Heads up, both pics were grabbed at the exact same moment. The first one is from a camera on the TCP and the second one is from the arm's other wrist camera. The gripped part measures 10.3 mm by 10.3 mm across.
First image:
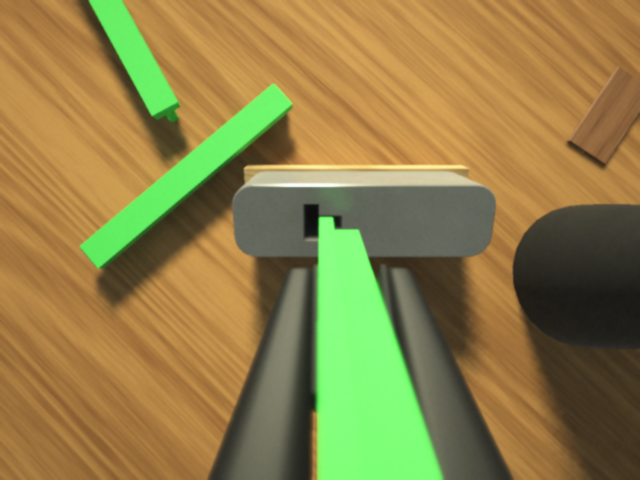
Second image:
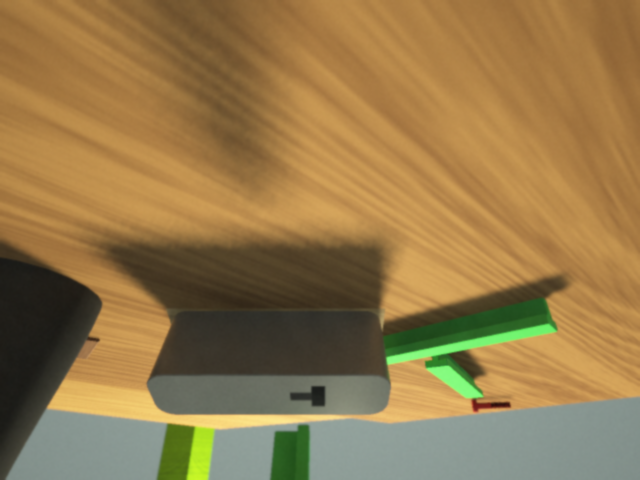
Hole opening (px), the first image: (322, 222)
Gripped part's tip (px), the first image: (338, 235)
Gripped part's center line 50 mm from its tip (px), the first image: (354, 339)
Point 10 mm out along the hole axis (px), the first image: (322, 232)
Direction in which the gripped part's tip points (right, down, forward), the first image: [0.00, -0.31, 0.95]
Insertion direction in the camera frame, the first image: [0.00, -0.31, 0.95]
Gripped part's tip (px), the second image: (292, 432)
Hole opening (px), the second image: (307, 396)
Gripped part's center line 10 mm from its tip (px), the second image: (290, 468)
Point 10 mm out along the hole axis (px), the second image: (306, 426)
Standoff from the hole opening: 12 mm
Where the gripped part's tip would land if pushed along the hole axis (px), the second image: (294, 395)
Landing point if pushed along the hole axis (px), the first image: (336, 223)
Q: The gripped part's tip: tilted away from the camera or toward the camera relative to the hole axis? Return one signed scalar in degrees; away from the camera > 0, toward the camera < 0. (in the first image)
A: 0
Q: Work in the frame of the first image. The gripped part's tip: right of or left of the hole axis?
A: Right
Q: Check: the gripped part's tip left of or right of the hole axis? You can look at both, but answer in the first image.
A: Right
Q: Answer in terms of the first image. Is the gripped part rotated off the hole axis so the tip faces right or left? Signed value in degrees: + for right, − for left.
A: 0
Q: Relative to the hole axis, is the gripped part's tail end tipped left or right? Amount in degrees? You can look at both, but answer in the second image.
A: 0°
